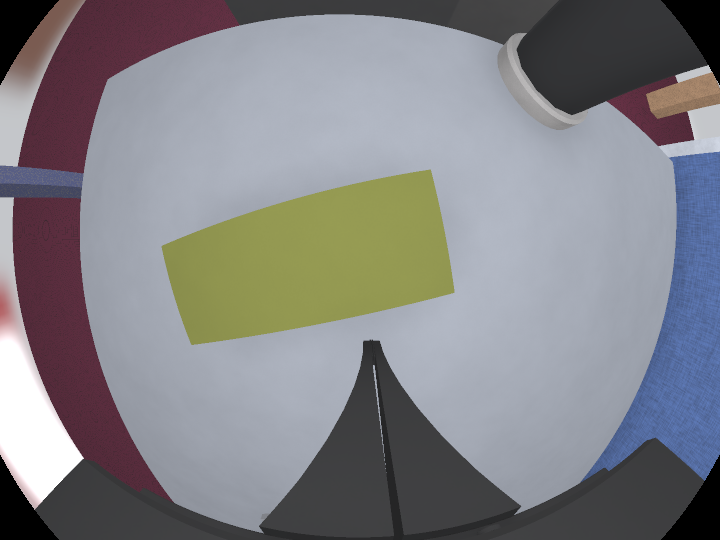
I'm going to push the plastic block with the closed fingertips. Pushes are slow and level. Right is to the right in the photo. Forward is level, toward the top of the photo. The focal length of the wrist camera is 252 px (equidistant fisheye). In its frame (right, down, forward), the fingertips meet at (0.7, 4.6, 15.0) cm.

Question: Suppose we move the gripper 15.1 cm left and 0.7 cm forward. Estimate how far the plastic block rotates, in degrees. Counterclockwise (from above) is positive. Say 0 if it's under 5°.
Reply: 0
